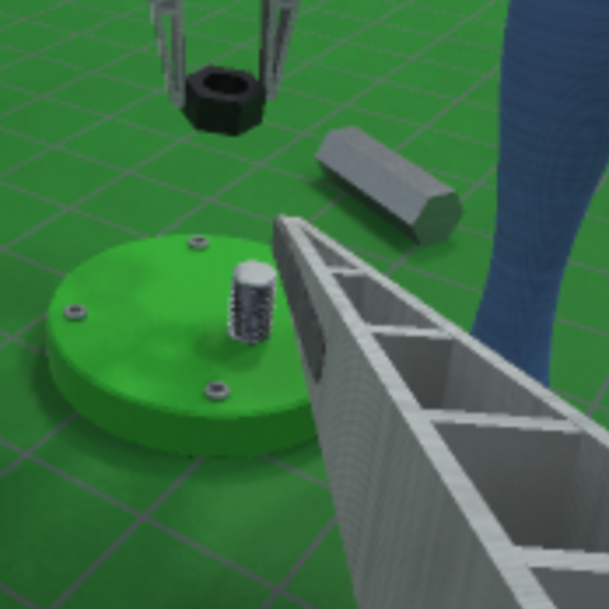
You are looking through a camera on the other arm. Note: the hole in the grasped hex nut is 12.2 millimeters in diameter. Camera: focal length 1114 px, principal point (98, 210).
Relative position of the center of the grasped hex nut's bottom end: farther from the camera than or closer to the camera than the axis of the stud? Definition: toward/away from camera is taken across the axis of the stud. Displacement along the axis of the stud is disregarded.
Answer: farther
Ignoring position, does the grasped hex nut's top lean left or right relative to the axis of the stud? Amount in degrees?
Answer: right, 4 degrees
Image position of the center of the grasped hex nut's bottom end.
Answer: (220, 117)
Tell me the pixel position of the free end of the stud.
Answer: (254, 272)
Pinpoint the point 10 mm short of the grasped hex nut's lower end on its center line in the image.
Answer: (225, 84)
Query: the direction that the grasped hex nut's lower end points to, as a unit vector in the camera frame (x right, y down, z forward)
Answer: [-0.07, 0.83, 0.55]
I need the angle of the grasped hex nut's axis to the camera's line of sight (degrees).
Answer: 62 degrees
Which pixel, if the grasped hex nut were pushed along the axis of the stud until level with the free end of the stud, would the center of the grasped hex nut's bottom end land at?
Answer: (213, 220)
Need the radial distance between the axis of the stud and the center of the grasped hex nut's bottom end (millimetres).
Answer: 28.4 mm
